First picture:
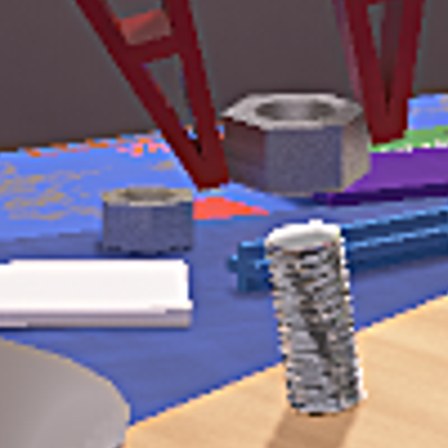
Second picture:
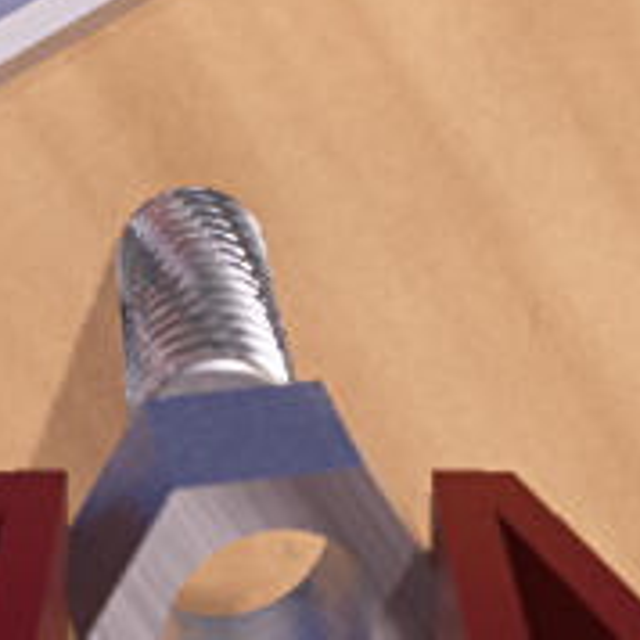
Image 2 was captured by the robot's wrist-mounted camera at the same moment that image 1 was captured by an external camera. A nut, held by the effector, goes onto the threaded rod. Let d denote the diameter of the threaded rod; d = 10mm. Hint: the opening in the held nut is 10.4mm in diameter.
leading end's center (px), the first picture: (295, 176)
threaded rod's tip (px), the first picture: (303, 235)
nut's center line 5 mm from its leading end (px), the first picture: (295, 137)
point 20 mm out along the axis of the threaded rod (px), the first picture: (282, 82)
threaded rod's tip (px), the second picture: (218, 442)
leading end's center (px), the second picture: (232, 526)
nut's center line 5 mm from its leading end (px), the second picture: (254, 584)
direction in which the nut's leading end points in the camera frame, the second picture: [-0.19, -0.23, 0.95]
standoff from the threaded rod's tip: 8 mm
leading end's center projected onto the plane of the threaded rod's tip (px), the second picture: (219, 442)
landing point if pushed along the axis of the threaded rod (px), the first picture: (303, 235)
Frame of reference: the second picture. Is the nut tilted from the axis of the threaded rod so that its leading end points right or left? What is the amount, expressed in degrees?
left, 8°
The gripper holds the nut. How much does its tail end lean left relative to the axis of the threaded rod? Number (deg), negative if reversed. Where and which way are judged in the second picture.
-8
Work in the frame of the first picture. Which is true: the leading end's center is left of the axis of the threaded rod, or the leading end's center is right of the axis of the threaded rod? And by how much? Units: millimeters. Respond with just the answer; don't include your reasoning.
0 mm
